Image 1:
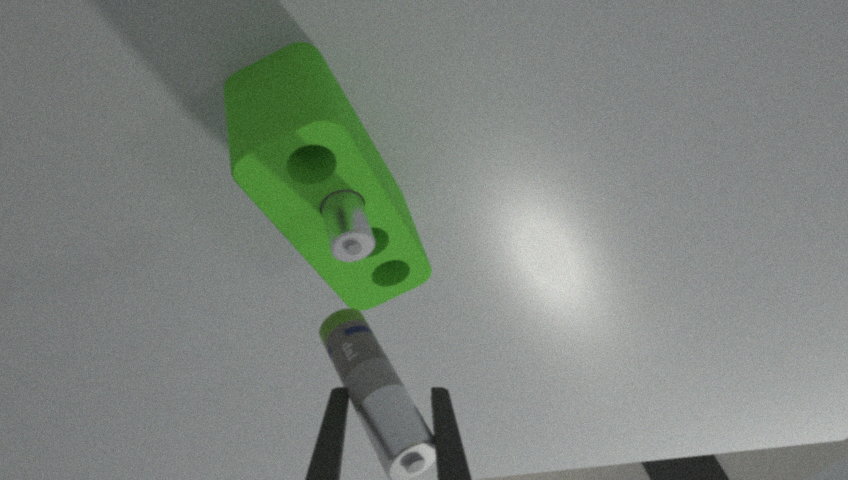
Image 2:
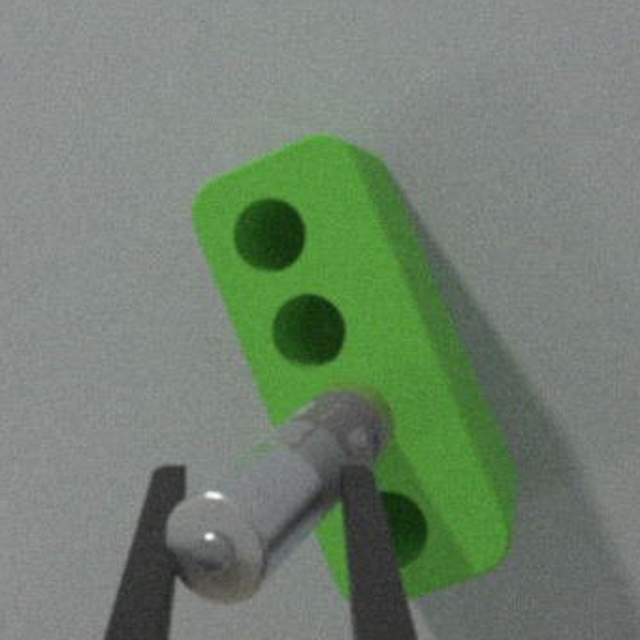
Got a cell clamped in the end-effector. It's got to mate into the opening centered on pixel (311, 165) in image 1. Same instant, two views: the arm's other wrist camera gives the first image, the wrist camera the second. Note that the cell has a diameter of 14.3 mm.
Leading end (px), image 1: [341, 326]
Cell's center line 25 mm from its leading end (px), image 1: [373, 386]
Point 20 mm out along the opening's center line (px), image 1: [322, 208]
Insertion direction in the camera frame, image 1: [-0.27, -0.70, 0.66]
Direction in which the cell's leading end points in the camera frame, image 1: [-0.44, -0.54, 0.71]
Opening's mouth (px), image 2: [389, 530]
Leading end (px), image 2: [354, 421]
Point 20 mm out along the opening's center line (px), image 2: [373, 559]
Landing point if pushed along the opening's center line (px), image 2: [389, 385]
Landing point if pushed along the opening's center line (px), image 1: [319, 230]
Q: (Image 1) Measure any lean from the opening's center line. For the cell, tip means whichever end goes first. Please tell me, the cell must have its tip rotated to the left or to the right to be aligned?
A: To the right.
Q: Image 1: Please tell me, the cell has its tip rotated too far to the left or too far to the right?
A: Too far to the left.
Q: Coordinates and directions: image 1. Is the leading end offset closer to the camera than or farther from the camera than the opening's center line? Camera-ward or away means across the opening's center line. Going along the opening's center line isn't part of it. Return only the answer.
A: Farther
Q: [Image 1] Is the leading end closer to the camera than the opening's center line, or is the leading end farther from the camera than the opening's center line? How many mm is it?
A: 28.7 mm farther
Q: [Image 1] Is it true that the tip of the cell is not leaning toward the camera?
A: Yes
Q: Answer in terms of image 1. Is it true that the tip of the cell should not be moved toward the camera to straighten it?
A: No
